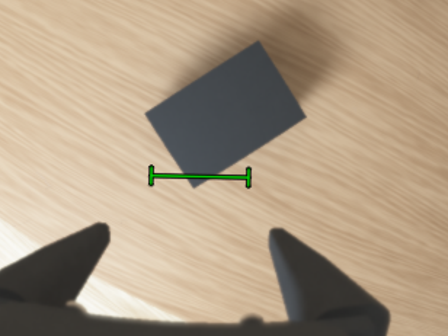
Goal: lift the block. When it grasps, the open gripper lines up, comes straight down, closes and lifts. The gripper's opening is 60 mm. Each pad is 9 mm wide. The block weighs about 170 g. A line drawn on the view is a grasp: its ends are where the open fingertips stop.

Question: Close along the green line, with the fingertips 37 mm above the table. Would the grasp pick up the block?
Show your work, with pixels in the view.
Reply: Open fingertips: [151, 175] and [248, 177]
Way in: clear.
The fingers overlap it by 5 mm from their tips.
They only catch its edge, so the first finger pushes it aside.
Answer: No
